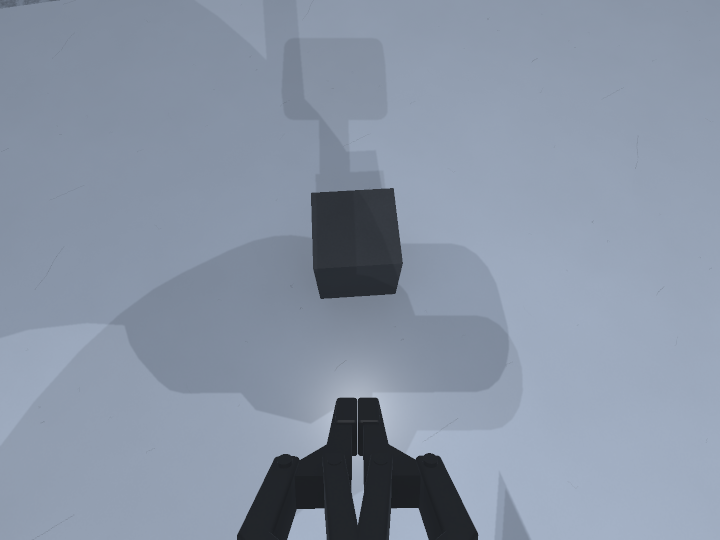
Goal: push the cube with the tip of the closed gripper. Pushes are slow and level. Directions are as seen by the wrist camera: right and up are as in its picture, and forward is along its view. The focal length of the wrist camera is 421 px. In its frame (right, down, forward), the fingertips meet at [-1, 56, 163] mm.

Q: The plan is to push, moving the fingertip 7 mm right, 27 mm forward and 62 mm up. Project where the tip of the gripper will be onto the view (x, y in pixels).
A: [374, 256]

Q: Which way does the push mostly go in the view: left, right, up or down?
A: up

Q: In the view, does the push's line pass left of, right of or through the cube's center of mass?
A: Right of it

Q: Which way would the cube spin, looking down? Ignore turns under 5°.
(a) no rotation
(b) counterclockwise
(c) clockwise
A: b

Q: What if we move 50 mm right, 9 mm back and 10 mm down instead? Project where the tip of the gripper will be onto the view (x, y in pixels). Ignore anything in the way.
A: [492, 449]

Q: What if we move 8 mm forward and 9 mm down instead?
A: [357, 428]

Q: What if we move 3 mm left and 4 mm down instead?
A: [349, 424]
